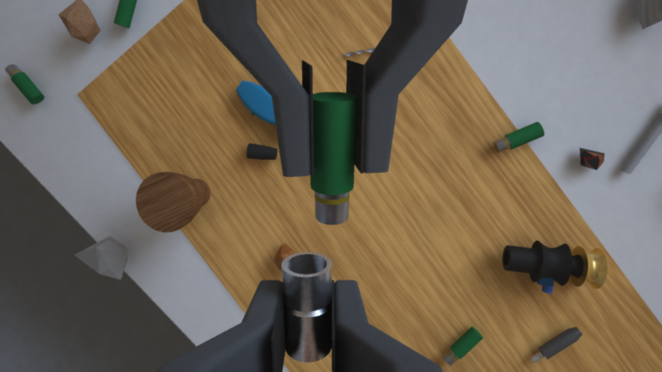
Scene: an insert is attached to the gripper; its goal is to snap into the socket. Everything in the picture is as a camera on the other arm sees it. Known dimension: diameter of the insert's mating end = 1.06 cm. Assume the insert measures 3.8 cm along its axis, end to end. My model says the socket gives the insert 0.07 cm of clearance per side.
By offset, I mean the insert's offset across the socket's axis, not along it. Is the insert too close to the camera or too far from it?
Too far
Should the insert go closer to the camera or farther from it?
Closer
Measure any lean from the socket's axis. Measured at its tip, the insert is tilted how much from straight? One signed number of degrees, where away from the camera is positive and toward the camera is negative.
+4°
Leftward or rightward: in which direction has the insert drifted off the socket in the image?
Rightward
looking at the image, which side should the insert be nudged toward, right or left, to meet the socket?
left
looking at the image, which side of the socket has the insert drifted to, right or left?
right
